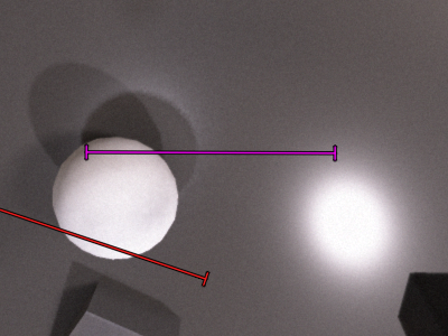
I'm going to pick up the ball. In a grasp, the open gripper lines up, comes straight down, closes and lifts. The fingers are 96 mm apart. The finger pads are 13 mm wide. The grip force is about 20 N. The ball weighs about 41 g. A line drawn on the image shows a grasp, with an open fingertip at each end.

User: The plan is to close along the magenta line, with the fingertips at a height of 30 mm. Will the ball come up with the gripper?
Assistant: No.
